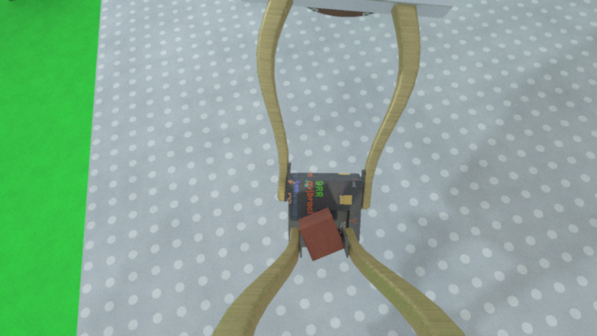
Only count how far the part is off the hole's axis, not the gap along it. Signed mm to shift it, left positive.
-8.0 mm
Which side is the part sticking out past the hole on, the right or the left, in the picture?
left
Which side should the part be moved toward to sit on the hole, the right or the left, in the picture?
right
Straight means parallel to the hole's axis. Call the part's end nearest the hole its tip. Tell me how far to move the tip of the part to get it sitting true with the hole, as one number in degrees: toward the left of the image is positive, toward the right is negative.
-3.0°
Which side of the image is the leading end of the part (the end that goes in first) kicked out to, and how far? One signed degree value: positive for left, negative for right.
3.0°
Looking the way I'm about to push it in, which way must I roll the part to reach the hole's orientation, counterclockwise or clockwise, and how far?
Clockwise, 22.9°.
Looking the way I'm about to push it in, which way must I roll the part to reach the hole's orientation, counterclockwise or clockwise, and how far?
Clockwise, 22.9°.
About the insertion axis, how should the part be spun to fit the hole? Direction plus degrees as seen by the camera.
CW 22.9°
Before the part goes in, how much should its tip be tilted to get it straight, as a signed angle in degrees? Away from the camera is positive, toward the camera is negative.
-10.9°
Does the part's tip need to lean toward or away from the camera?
It needs to lean toward the camera.
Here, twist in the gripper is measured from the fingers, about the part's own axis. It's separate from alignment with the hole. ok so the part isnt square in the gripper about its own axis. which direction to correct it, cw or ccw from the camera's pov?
cw
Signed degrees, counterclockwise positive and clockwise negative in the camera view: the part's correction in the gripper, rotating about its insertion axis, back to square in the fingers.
-22.9°
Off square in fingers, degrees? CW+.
-22.9°
